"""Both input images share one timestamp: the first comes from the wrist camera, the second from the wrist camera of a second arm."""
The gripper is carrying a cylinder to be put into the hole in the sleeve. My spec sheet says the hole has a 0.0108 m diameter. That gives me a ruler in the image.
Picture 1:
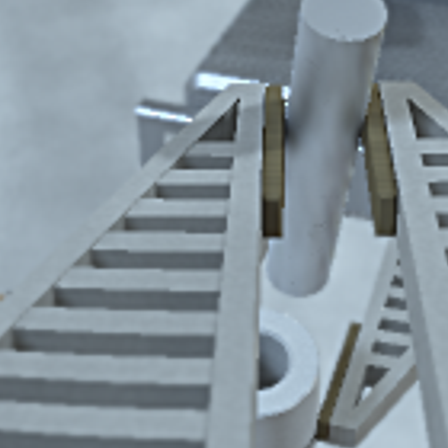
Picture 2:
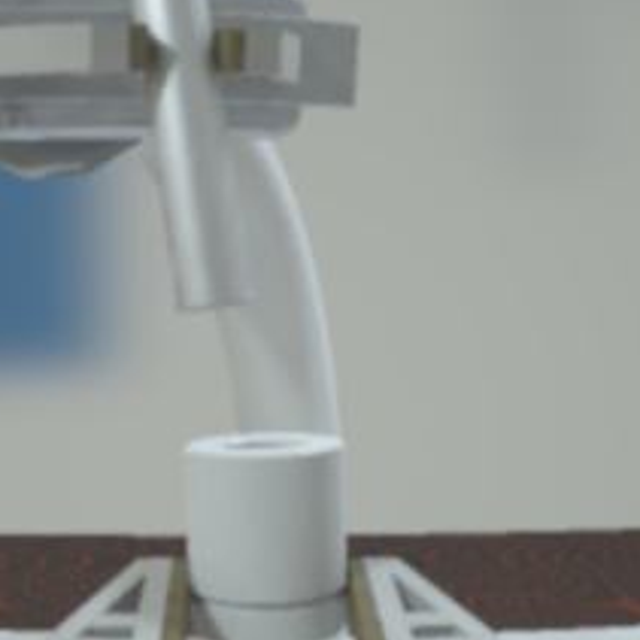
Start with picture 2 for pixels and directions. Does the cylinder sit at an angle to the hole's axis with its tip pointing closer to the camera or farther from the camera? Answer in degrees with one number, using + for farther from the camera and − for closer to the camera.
-3
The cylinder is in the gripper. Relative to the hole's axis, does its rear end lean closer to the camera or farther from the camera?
Farther
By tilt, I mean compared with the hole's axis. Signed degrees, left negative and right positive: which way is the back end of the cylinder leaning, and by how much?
-7°
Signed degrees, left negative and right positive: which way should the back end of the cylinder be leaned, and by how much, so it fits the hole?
+7°
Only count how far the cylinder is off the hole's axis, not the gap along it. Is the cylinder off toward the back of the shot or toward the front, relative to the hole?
Toward the front
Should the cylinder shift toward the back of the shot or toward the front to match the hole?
Toward the back
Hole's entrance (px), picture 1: [254, 359]
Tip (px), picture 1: [298, 270]
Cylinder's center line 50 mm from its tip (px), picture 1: [342, 21]
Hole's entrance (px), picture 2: [264, 442]
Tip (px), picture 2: [215, 306]
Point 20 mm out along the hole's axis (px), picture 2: [258, 284]
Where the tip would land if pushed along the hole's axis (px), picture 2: [221, 451]
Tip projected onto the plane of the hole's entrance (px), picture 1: [298, 334]
